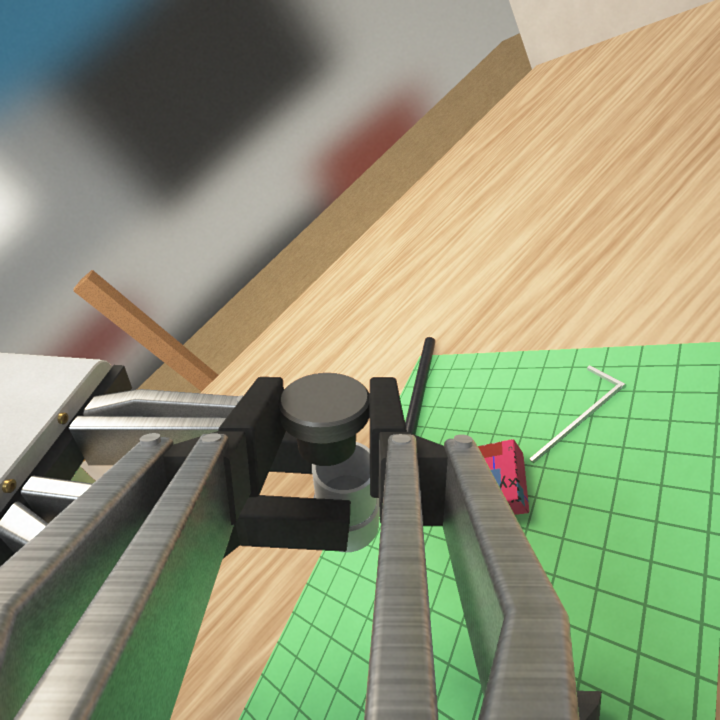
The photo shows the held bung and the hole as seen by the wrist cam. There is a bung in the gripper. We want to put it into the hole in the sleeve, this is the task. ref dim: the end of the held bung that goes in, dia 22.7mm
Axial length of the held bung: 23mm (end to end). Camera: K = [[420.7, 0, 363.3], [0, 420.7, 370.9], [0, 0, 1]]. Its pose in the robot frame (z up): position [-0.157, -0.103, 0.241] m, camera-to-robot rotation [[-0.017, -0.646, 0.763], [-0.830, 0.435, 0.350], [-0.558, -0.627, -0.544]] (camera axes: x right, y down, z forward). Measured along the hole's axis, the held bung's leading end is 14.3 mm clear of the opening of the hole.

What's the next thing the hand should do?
Swing the bung's rear end 7° to the near side, pivoting on its leading end. Move the bung 6.2 mm right and 1.4 mm to the far side. Then push it straight in.
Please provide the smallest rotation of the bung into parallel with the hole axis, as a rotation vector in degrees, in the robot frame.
[0, -6, -4]
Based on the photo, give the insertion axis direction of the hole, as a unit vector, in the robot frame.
[-0.02, 0.56, -0.83]
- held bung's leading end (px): x=327, y=445
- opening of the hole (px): x=344, y=465
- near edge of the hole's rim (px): x=346, y=489
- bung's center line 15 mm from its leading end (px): x=325, y=413
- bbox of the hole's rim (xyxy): [315, 443, 373, 489]
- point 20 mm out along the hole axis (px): x=343, y=431
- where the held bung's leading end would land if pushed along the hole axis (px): x=329, y=469
